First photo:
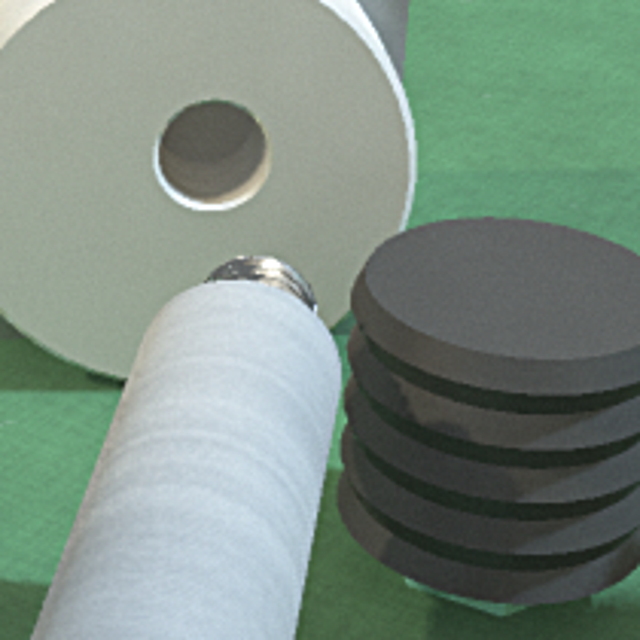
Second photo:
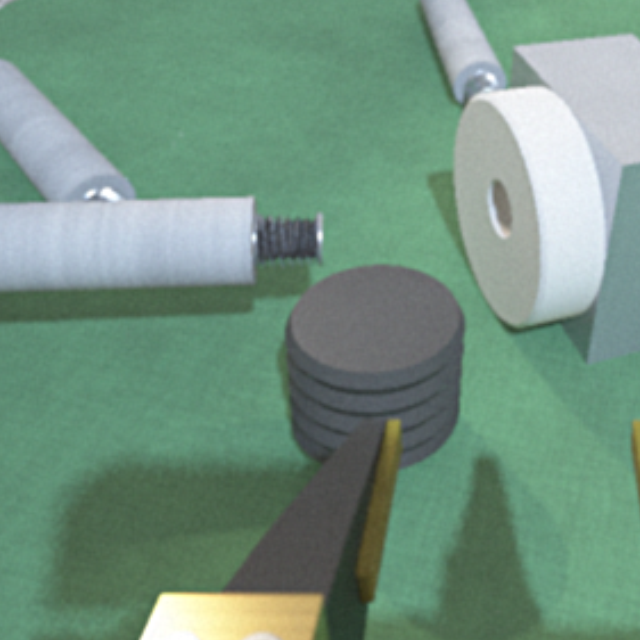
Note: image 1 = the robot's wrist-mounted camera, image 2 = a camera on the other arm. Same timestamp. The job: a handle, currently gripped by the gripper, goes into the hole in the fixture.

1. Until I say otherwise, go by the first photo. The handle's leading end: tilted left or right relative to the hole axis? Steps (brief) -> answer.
Leading end at (257, 308)
50 mm back along its center line: (201, 507)
If it were straight, that would be at (305, 522)
The difference has a component of 98.5 px left
At about 9.49 px/mm, that's 98.5 / 9.49 = 10.4 mm
Its rear end leans asin(10.4 / 50) = 12° that way, so its leading end points right
Final answer: Right
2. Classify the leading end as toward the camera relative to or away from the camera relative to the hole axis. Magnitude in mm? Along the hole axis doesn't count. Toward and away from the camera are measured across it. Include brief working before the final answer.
The first photo: leading end at (257, 308), hole at (213, 156)
The second photo: leading end at (322, 239), hole at (499, 208)
Let g be the gap along the axis, d the offset away from the first photo's camera, and s the offset to the right in the first photo
s ≈ 1.5 mm
In the first photo it looks 20.5 mm out along the axis: 0.38 g + 0.92 d - 0.01 s = 20.5
In the second photo it looks 51.7 mm out along the axis: 0.94 g + 0.15 d - 0.32 s = 51.7
Solving: g = 55.6 mm, d = -0.7 mm
Final answer: Toward, 0.7 mm
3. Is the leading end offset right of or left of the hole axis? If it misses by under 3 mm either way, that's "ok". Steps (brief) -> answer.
Leading end at (257, 308), hole at (213, 156)
Gap along the axis ≈ 55.8 mm
Pushed straight in, it lands at (221, 148)
Its miss has a component of 9.4 px right
Scale that way ≈ 6.35 px/mm
Offset = 9.4 / 6.35 = 1.5 mm
Final answer: ok
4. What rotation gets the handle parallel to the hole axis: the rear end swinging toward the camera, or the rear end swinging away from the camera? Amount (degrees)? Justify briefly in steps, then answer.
Leading end at (257, 308)
50 mm back along its center line: (201, 507)
If it were straight, that would be at (305, 522)
The difference has a component of 28.8 px toward the camera
At about 7.93 px/mm, that's 28.8 / 7.93 = 3.6 mm
Its rear end leans asin(3.6 / 50) = 4° that way, so its leading end points away from the camera
Final answer: Away, 4 degrees
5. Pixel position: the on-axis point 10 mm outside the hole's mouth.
(218, 180)
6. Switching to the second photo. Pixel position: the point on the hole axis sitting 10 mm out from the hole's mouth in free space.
(470, 213)
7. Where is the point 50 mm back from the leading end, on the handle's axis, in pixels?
(134, 244)
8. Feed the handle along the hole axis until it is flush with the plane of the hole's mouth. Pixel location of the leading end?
(501, 207)
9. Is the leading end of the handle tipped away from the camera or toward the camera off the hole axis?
Toward
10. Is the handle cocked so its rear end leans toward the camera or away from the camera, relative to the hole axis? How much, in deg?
Away, 9 degrees
